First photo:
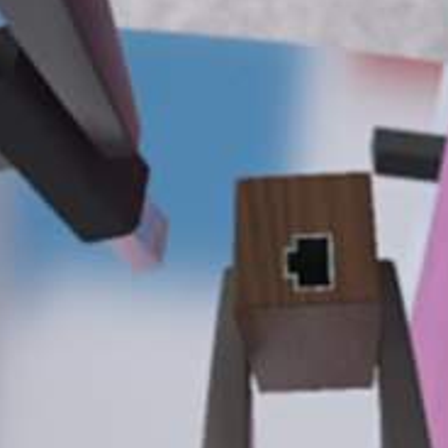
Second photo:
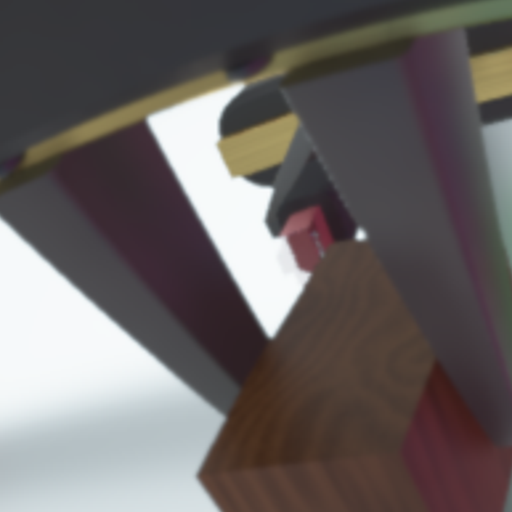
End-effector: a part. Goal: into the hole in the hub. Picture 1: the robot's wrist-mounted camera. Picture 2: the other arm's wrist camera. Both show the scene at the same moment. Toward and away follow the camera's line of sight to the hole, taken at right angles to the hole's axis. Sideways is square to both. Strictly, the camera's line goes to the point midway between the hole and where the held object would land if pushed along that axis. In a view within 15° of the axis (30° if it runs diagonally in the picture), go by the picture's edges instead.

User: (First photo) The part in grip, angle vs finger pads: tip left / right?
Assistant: right

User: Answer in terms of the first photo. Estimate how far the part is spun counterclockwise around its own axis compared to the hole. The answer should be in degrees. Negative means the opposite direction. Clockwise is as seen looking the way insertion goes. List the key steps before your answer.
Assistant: Across its tip, its midline runs from (133, 251) to (170, 244)
Matched to the hole, that would run from (133, 251) to (170, 243)
So it's rolled about 2° clockwise
So: -2

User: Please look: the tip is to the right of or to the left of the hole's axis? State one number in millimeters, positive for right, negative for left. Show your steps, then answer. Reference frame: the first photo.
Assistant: Tip at (152, 247), hole at (313, 261)
Gap along the axis ≈ 12.8 mm
Pushed straight in, it lands at (164, 275)
Its miss has a component of 147.6 px left
Scale that way ≈ 4.55 px/mm
Offset = 147.6 / 4.55 = 32.4 mm
So: -32.4

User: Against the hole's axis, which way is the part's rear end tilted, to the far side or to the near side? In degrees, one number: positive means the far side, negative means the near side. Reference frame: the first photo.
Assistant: +11
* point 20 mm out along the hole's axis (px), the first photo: (309, 215)
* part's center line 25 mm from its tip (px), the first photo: (90, 173)
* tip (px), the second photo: (303, 257)
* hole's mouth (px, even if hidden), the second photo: (436, 272)
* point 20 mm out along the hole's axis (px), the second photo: (462, 218)
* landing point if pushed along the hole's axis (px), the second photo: (279, 293)
